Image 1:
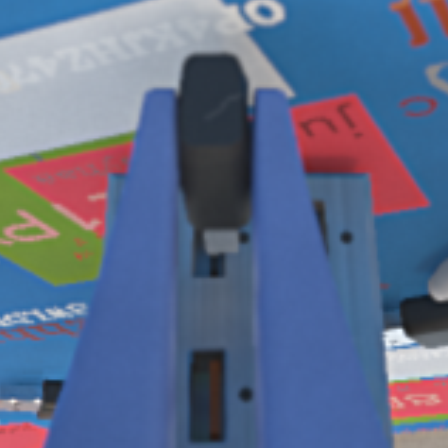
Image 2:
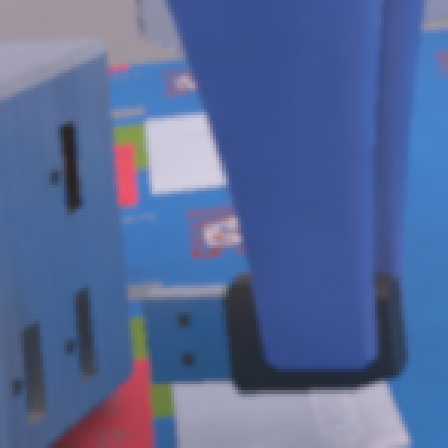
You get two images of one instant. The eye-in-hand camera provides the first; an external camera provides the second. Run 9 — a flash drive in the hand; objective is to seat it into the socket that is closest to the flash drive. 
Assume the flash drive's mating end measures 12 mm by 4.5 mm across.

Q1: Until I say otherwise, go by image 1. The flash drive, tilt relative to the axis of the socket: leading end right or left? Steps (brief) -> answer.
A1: Leading end at (222, 213)
30 mm back along its center line: (213, 115)
If it were straight, that would be at (224, 111)
The difference has a component of 11.1 px left
At about 8.58 px/mm, that's 11.1 / 8.58 = 1.3 mm
Its tail end leans asin(1.3 / 30) = 2° that way, so its leading end points right
Answer: Right

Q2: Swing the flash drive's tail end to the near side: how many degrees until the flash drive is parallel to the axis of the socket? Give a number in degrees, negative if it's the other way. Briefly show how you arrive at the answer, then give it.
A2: If it were straight, the flash drive would be seen about 23° from end-on
It's seen about 22° from end-on
Its tail end leans 23 - 22 = 1° to the near side, so its leading end points to the far side
Answer: -1

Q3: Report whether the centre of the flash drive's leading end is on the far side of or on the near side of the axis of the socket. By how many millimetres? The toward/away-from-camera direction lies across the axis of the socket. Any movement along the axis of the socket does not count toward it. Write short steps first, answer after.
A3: Image 1: leading end at (222, 213), socket at (208, 238)
Image 2: leading end at (151, 336), socket at (85, 334)
Let g be the gap along the axis, d the offset away from image 1's camera, and s the offset to the right in image 1
s ≈ 2.1 mm
In image 1 it looks 3.5 mm out along the axis: 0.37 g + 0.93 d - 0.02 s = 3.5
In image 2 it looks 8.7 mm out along the axis: 0.9 g + 0.13 d - 0.41 s = 8.7
Solving: g = 10.7 mm, d = -0.4 mm
Answer: Near side, 0.4 mm
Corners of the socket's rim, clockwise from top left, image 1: (192, 200), (224, 200), (225, 278), (191, 278)
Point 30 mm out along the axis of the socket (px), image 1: (207, 149)
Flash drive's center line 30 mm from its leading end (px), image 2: (367, 328)
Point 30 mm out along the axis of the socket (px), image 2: (293, 333)
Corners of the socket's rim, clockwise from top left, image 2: (73, 295), (89, 284), (97, 373), (81, 385)
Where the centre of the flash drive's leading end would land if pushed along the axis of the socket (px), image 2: (78, 336)
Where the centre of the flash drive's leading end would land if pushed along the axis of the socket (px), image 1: (222, 240)

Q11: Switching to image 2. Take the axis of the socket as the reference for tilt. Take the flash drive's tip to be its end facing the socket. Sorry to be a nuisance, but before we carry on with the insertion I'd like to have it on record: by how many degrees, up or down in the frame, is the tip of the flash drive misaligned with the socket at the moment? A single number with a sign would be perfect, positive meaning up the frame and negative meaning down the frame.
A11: -2°
